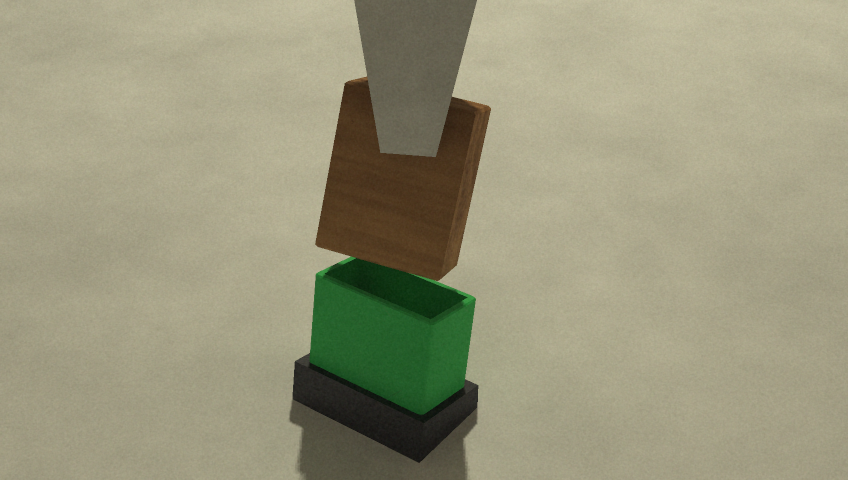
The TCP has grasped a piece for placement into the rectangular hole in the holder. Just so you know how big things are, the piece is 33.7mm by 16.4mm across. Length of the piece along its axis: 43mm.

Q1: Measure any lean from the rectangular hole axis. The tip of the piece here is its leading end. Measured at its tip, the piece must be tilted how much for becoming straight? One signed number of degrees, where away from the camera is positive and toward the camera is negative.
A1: +9°
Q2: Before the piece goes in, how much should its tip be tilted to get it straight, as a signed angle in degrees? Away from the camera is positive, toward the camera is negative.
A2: +9°
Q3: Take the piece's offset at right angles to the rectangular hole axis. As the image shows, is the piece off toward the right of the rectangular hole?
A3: No
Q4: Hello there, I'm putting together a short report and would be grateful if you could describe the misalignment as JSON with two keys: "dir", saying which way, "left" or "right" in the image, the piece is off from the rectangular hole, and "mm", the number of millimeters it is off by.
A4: {"dir": "left", "mm": 3.1}
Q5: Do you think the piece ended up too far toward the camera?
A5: No
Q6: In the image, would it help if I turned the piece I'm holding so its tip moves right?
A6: Yes
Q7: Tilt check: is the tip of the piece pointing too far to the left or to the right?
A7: left
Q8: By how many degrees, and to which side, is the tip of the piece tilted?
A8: 5° to the left
